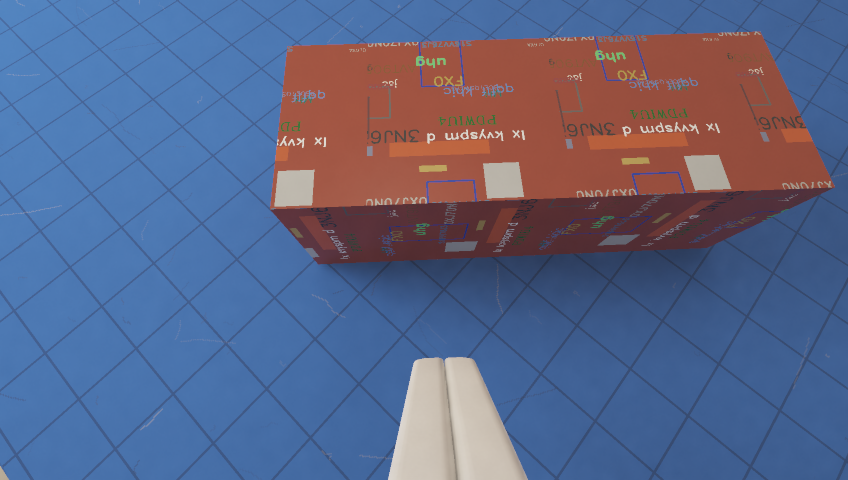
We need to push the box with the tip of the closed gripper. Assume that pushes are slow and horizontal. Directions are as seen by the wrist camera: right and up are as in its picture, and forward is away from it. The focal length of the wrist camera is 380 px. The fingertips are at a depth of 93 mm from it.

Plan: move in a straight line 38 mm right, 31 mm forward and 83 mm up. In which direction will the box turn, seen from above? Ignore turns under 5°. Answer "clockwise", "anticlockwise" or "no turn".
no turn

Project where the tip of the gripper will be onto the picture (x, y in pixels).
(555, 84)
